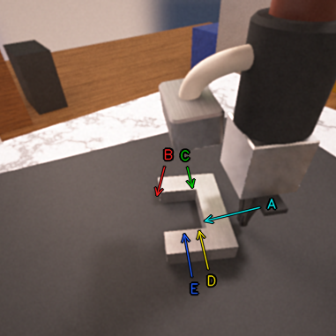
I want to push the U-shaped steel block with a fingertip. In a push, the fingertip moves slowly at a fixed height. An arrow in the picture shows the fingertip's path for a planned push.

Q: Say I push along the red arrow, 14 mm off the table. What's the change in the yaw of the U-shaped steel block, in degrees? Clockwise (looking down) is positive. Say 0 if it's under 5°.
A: -20
